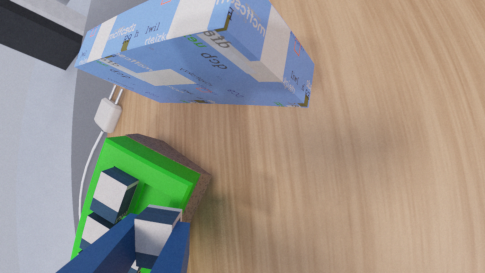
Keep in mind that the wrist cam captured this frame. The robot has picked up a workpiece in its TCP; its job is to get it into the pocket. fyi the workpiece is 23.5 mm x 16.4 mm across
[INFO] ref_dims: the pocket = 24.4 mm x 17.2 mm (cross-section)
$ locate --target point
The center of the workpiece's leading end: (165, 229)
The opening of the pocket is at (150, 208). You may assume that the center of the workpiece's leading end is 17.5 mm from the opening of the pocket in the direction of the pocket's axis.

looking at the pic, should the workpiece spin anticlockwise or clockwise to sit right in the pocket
clockwise

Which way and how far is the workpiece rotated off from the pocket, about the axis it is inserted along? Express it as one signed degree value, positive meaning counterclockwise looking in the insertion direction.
+20°

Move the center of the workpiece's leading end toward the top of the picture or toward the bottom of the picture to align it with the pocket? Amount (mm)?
up, 4 mm

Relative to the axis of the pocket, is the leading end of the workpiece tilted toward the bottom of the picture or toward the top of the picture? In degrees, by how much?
0°

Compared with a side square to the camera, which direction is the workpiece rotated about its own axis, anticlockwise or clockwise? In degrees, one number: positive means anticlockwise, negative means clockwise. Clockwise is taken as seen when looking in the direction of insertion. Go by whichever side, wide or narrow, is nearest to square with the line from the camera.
+29
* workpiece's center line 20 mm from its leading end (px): (153, 246)
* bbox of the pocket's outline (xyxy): [130, 182, 172, 233]
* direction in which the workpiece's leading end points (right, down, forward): [-0.02, -0.04, 1.00]
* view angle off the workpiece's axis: 28°
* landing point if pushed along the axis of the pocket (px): (173, 217)
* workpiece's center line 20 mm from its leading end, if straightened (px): (153, 246)
